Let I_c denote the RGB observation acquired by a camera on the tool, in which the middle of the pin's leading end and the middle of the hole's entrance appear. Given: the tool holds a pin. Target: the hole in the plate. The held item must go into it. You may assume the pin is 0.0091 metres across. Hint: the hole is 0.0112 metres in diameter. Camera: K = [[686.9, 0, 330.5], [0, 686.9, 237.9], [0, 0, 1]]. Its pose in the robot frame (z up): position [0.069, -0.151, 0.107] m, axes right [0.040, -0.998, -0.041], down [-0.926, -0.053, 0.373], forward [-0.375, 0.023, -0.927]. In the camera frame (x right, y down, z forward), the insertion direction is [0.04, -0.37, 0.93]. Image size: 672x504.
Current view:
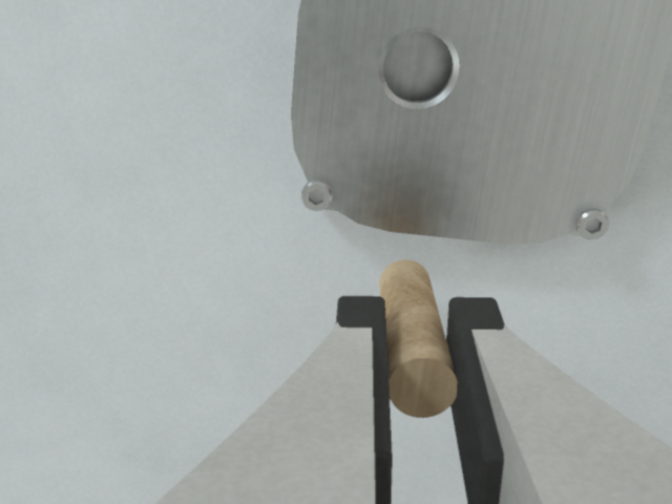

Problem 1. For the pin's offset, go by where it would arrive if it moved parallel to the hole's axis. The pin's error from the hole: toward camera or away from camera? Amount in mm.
Away from camera, 36 mm.
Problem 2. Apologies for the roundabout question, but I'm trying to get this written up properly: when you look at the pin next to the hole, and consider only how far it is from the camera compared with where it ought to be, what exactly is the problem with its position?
It's too far from the camera
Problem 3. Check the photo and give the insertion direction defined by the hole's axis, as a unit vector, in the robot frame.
[0.00, 0.00, -1.00]
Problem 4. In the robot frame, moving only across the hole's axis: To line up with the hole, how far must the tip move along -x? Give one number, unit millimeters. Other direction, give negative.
-37
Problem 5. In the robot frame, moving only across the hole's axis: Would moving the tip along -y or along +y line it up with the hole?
+y
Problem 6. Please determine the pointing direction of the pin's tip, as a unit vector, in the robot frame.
[-0.04, 0.01, -1.00]
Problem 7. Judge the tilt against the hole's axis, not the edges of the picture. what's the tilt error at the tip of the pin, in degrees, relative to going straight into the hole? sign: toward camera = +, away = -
-2°
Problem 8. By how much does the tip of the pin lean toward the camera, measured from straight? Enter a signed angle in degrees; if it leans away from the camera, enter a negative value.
-2°
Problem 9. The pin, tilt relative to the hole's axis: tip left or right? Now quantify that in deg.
1° left
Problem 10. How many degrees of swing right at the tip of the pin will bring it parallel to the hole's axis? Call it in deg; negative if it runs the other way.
1
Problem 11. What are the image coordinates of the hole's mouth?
(418, 68)
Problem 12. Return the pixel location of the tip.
(404, 283)
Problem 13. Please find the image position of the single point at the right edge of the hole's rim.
(453, 59)
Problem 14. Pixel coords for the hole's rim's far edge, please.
(425, 103)
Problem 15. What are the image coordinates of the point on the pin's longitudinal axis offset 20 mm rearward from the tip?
(413, 336)
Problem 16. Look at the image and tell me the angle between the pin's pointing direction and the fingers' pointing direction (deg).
5
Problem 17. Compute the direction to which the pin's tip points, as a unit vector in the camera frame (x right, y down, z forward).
[0.03, -0.34, 0.94]
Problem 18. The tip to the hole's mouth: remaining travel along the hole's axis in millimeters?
Hard to tell from nearly end-on: about 0 to 7 mm. A look from the side would help.
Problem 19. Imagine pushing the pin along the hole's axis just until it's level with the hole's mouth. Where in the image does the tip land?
(404, 282)
